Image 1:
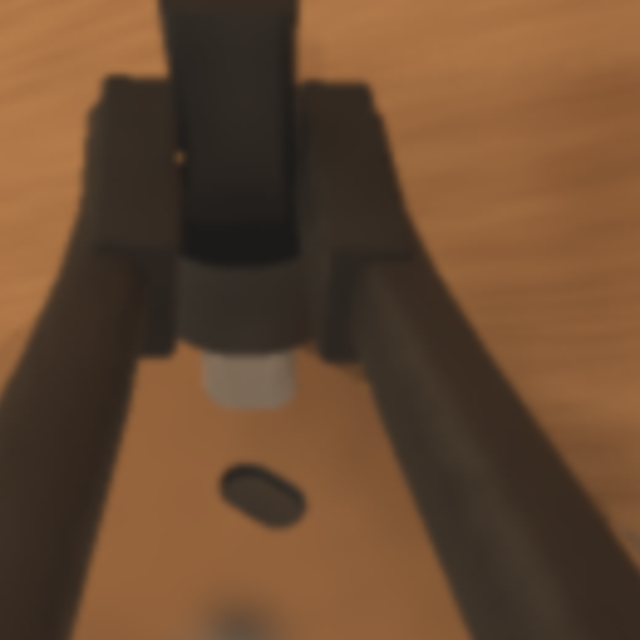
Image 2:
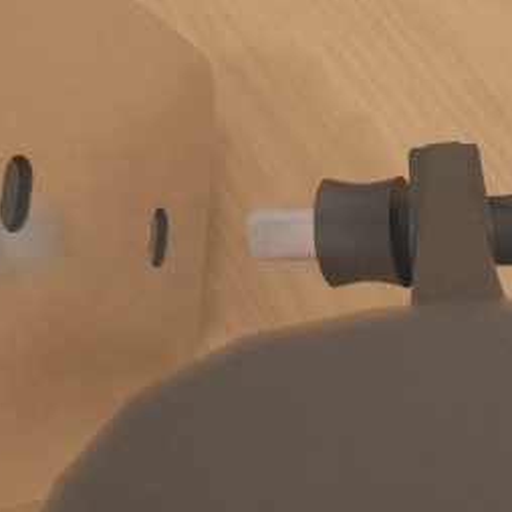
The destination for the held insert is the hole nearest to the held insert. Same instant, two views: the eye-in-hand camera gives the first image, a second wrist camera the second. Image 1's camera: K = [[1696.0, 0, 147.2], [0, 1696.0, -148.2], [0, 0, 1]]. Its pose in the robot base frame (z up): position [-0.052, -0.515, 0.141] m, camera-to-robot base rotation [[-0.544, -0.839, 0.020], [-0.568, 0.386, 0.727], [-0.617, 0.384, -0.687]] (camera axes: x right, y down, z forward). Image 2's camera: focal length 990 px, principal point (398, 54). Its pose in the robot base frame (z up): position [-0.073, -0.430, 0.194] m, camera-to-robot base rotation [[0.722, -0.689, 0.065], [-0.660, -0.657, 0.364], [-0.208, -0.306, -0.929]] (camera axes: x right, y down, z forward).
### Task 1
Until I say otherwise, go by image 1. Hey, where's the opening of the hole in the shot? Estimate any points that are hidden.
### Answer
(262, 494)

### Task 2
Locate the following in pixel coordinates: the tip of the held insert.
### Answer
(250, 386)

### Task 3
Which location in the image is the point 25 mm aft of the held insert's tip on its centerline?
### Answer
(240, 219)

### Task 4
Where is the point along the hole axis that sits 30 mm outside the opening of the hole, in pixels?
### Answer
(271, 288)

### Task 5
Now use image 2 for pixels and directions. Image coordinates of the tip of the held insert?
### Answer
(256, 233)

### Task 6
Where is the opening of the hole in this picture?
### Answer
(159, 237)

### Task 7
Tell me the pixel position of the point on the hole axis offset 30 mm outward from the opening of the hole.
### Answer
(325, 236)

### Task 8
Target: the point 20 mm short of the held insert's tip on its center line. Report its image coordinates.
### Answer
(368, 232)

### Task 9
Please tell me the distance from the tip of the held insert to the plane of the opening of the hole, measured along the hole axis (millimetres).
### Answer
18.9

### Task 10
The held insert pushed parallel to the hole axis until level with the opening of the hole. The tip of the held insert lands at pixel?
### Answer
(151, 234)

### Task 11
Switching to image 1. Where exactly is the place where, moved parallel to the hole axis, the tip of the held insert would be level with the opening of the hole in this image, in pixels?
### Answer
(246, 512)

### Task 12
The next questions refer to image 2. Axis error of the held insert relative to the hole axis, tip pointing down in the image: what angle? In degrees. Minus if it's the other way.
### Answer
0

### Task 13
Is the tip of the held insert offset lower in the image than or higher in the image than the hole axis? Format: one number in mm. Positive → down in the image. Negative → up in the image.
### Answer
-0.5

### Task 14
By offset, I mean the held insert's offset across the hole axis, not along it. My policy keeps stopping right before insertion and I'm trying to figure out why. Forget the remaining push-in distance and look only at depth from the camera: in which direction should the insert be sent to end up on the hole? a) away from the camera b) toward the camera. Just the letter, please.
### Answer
a

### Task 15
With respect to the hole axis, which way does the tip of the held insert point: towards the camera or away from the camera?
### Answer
away

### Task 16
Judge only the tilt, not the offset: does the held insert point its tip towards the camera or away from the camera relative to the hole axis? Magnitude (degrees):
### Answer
8° away

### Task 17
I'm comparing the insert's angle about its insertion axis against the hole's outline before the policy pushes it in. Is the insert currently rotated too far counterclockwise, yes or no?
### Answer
Yes.

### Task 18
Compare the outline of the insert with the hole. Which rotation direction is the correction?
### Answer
Clockwise

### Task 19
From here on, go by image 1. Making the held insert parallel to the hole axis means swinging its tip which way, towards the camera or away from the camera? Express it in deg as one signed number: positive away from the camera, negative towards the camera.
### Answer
-7
